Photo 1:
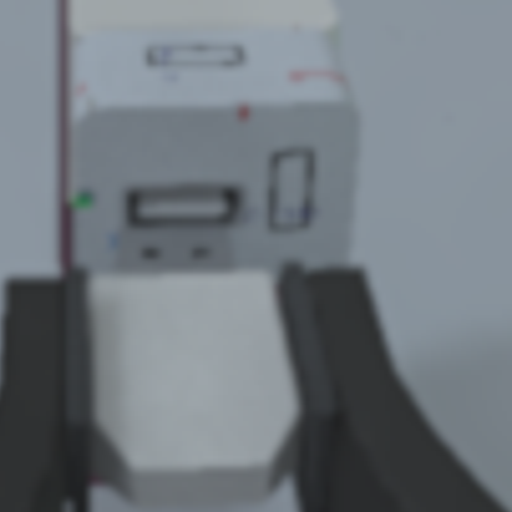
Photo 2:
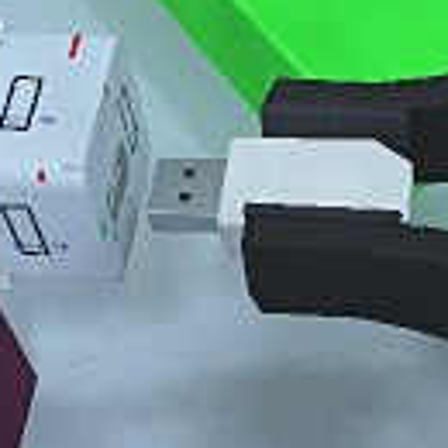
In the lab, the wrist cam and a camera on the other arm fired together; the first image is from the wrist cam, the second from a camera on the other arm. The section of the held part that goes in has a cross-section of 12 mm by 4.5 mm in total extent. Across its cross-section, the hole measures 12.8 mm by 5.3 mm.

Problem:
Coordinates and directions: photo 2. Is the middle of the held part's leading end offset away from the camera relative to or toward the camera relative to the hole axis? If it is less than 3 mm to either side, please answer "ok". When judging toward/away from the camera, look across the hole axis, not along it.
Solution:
ok

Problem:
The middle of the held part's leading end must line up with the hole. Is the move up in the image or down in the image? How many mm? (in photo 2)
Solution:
1.4 mm up

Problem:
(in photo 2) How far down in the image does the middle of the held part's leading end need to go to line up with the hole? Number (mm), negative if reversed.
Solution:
-1.4

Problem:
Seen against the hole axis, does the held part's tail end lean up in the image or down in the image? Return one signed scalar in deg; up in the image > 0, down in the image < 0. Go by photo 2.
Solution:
1
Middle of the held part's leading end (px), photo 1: (172,241)
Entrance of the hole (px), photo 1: (183,208)
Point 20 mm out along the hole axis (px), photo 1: (196,310)
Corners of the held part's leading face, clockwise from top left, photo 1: (117,226), (227,223), (226,255), (117,258)
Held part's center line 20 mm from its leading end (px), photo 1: (184,347)
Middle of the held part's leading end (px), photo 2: (155,194)
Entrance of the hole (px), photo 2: (118,183)
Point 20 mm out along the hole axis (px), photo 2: (239,188)
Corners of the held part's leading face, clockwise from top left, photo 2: (158,156), (163,177), (152,232), (145,212)
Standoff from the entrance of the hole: 6.3 mm
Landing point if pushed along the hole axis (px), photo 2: (117,192)
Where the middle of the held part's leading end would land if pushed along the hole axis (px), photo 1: (168,211)
